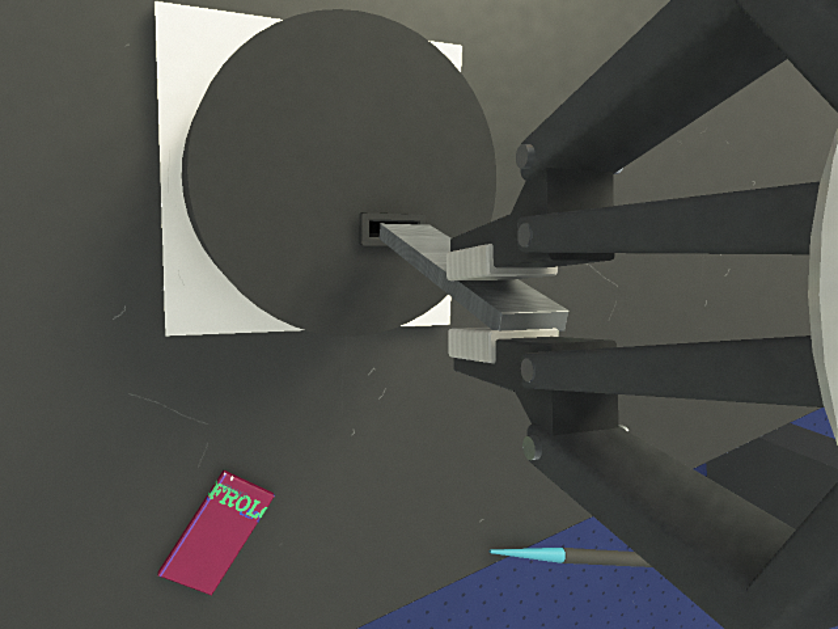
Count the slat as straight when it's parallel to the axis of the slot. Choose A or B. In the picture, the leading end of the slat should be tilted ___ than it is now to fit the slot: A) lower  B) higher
A

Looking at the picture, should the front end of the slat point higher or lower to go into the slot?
lower
